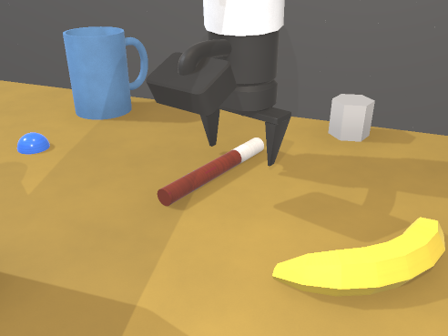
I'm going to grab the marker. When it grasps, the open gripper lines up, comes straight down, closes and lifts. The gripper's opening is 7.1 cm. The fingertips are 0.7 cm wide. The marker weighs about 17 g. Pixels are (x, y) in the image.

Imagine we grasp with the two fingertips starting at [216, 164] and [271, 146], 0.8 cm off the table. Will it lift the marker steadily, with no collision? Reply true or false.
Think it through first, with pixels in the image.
Way in: a finger hits the marker at [217, 158].
Answer: false
